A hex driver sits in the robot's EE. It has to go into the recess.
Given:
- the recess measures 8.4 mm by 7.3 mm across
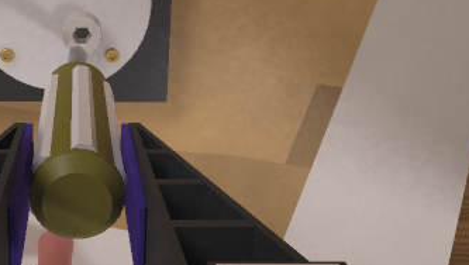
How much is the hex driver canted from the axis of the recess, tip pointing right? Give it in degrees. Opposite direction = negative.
0
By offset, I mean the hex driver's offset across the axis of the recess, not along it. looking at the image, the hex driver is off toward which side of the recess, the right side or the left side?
the left side
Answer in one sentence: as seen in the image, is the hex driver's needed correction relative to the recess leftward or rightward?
Its needed correction is rightward.
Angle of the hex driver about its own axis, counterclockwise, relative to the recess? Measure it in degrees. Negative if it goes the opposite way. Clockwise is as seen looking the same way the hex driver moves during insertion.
14
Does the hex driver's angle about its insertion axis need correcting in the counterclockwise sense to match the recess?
No.
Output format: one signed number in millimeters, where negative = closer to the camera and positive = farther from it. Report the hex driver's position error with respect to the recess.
4.5
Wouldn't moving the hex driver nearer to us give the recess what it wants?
Yes
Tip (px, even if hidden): [77, 53]
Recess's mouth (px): [82, 36]
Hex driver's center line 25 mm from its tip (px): [77, 74]
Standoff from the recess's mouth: 0.0095 m
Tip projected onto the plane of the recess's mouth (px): [77, 46]
